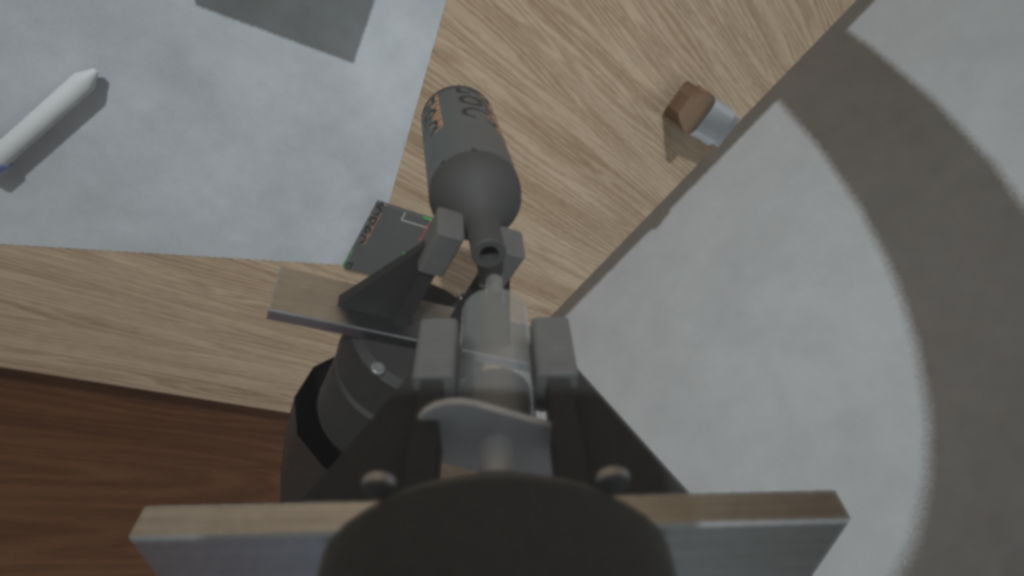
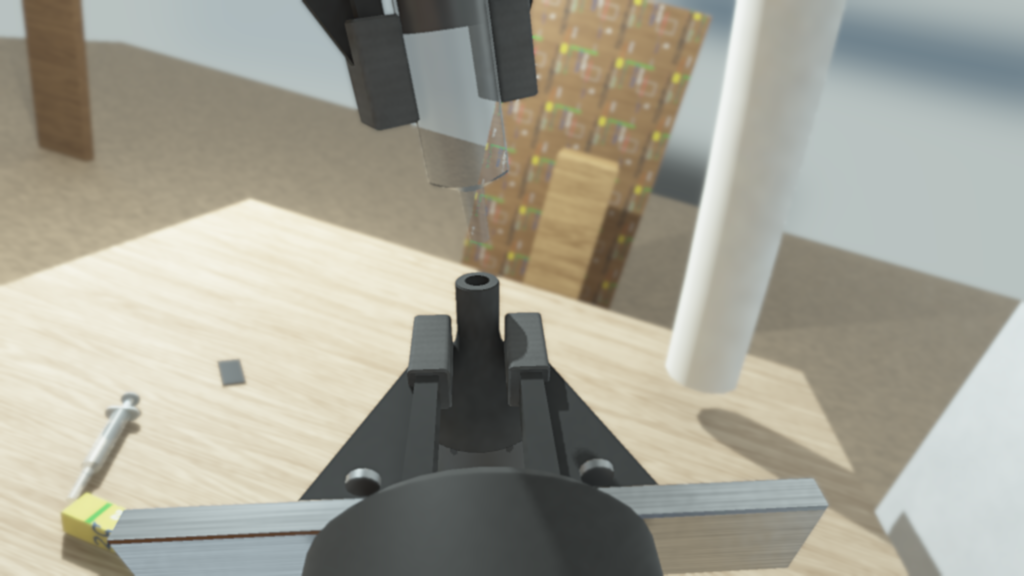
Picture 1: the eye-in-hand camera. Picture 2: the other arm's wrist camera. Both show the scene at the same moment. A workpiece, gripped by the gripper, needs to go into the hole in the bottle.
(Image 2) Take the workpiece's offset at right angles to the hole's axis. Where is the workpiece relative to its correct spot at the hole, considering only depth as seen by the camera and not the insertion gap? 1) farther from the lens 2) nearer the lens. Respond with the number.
2

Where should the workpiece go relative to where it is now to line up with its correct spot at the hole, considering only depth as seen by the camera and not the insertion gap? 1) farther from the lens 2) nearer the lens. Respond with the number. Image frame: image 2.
1

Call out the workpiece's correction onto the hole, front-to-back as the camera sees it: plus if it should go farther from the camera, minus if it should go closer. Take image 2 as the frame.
+2 mm

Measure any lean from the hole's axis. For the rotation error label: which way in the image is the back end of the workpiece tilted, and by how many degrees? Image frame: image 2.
Left, 8°

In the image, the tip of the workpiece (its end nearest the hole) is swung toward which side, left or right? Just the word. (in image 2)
right

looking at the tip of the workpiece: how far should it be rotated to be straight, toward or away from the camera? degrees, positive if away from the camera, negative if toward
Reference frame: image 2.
-2°

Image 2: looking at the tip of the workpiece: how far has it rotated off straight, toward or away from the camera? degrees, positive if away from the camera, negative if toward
+2°

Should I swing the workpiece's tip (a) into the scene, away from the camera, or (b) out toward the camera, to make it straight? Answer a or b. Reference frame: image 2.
b

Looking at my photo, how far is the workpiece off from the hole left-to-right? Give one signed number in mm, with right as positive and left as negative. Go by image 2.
+1 mm
